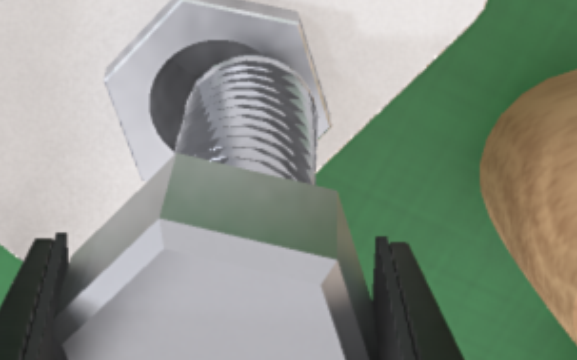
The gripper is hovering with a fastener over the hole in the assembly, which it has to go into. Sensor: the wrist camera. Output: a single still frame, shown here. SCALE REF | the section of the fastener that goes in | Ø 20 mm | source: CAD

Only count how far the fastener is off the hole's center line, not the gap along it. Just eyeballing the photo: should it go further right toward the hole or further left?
It should go further left.
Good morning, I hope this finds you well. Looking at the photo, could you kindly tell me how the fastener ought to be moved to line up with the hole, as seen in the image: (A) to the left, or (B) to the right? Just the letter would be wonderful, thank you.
A
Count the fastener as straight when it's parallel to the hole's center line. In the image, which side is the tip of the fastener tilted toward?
Right
